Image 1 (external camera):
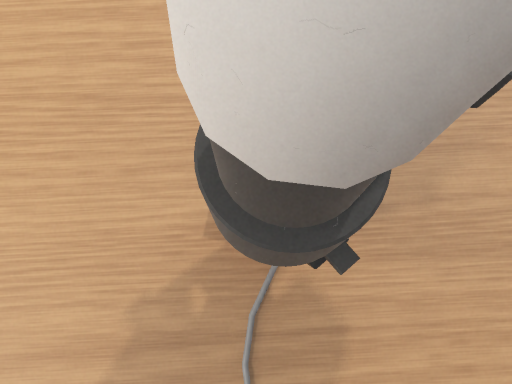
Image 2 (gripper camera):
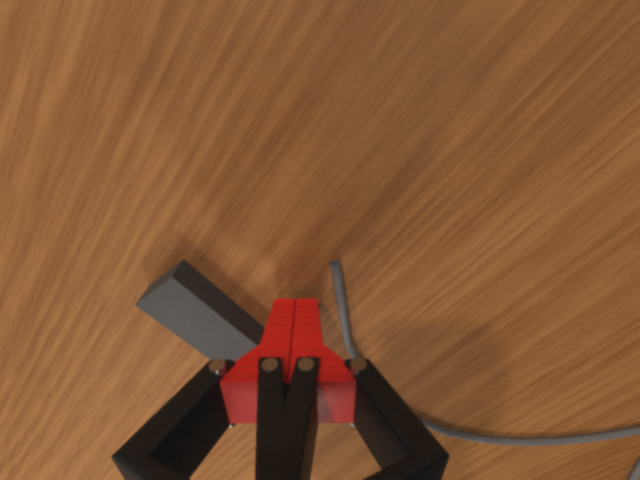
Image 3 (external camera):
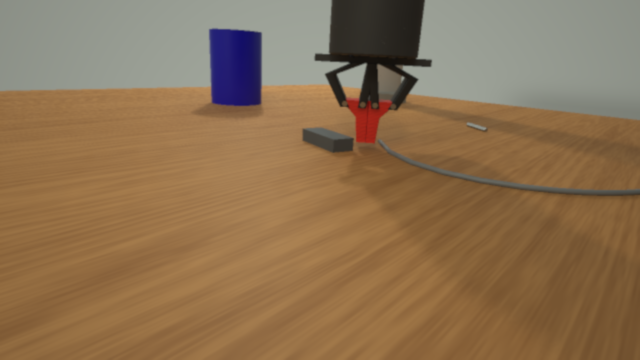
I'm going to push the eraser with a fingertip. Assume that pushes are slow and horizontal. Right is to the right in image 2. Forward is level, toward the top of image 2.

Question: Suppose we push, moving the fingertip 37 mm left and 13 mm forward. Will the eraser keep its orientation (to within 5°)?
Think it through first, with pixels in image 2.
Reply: The push goes from (297, 318) to (195, 293).
In image 2, it goes mostly left.
The center of mass is at (211, 322).
The push's line passes above the center of mass.
Pushing left, above the center of mass, turns it counterclockwise.
Answer: No

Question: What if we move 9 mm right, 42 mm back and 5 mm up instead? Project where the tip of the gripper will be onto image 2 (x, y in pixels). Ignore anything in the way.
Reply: (320, 396)

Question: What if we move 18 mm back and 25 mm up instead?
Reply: (294, 407)

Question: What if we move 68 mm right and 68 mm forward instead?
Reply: (524, 140)

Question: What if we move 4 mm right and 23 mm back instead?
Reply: (308, 358)

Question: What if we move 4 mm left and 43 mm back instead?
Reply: (291, 389)
